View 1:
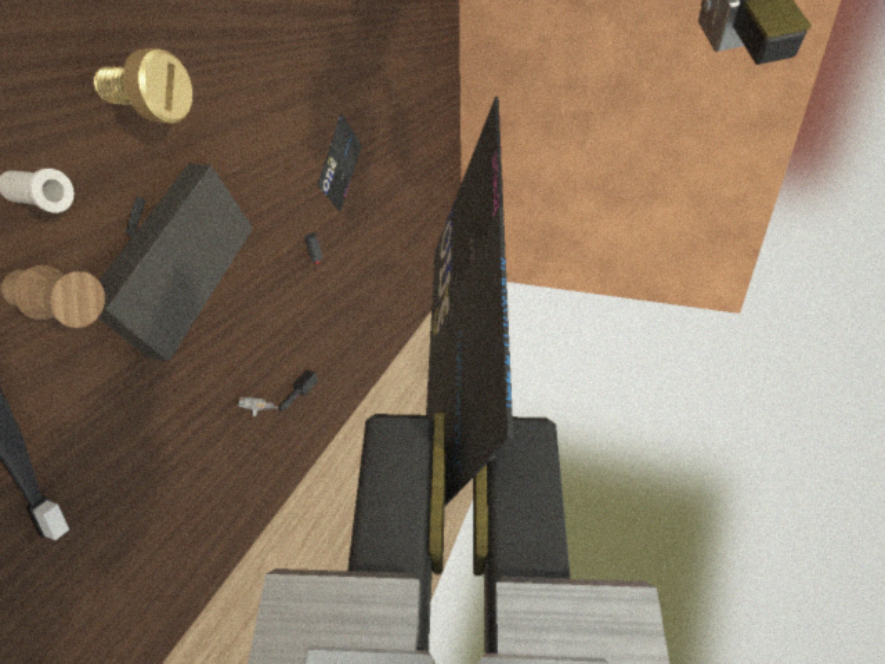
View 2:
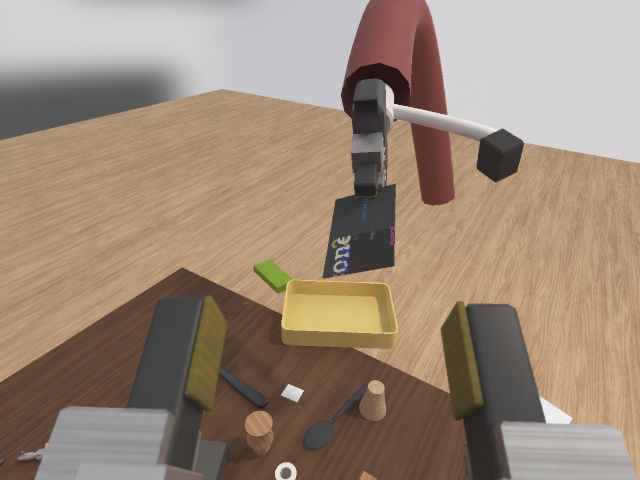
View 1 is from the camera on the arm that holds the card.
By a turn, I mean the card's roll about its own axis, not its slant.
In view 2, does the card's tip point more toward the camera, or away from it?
toward
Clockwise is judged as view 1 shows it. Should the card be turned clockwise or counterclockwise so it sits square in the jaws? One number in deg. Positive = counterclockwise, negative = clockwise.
+17
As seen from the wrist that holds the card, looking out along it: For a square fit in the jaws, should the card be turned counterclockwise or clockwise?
counterclockwise
